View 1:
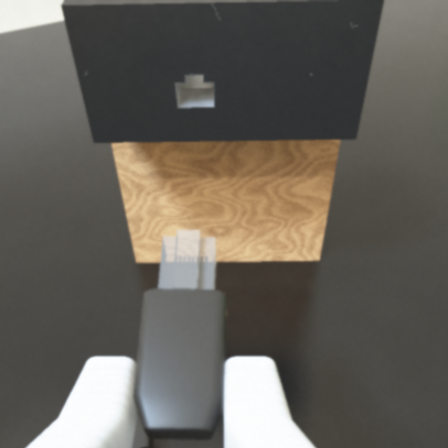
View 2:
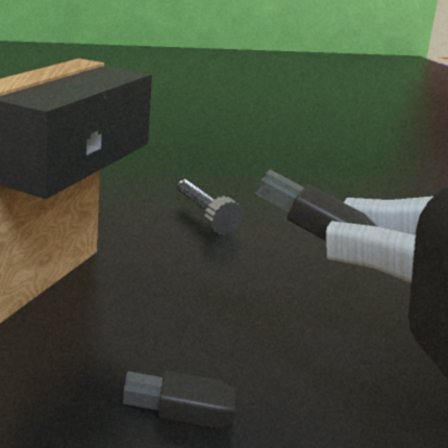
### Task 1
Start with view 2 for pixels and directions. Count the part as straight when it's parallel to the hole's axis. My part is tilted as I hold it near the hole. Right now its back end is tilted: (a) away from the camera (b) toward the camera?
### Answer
a

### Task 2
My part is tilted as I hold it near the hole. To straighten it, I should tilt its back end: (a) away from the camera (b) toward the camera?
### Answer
b

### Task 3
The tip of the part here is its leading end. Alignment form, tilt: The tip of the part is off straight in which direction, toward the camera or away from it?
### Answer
The tip is off straight by 5° toward the camera.

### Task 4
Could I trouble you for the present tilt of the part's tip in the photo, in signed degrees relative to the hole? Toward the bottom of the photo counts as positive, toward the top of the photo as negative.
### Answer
-15°

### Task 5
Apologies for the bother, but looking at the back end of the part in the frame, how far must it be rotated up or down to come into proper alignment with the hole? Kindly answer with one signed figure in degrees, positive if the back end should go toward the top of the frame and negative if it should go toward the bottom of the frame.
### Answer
+15°

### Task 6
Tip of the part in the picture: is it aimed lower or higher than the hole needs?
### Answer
higher

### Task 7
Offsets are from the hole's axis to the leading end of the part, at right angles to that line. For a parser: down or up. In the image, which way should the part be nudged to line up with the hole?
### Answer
down

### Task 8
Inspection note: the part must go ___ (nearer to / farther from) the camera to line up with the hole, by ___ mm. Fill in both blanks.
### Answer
Nearer to, 1.8 mm
